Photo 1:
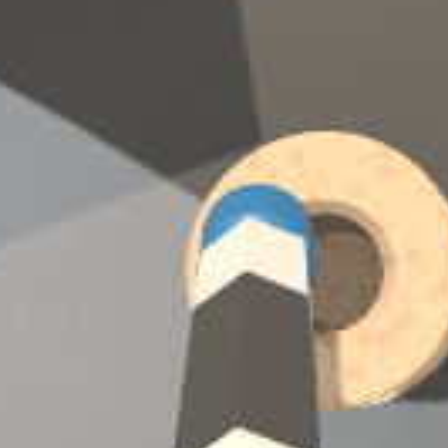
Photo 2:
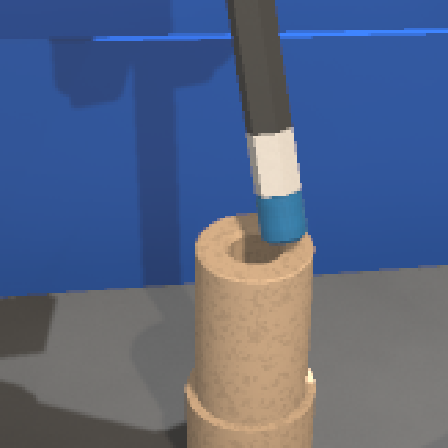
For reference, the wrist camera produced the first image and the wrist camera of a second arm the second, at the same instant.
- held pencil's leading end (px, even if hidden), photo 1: (257, 234)
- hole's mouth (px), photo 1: (322, 273)
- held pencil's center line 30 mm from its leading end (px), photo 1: (252, 377)
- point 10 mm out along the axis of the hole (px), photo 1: (315, 270)
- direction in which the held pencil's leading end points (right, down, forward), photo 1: [0.03, -0.46, 0.89]
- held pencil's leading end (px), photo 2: (284, 238)
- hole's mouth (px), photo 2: (255, 245)
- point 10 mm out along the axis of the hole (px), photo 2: (256, 203)
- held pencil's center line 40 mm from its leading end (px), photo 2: (255, 36)
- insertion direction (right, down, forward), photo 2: [-0.09, 0.84, 0.54]
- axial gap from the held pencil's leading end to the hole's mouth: 0.0030 m
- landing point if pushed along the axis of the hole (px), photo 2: (284, 251)
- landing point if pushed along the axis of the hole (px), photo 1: (261, 236)

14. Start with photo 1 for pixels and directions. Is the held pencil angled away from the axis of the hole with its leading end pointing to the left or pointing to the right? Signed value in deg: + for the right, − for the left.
-5

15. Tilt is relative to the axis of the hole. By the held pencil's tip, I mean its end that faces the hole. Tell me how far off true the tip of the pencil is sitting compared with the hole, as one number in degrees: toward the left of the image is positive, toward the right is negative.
5°

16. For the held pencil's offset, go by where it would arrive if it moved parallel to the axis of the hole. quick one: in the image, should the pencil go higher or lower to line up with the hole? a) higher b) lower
b

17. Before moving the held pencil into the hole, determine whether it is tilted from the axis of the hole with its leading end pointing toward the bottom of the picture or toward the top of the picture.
up

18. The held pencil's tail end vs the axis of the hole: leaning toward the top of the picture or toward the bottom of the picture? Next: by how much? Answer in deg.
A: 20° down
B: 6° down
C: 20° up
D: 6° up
A

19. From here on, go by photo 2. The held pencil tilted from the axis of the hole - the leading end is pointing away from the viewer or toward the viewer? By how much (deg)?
toward, 19°

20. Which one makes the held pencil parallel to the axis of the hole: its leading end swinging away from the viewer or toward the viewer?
away
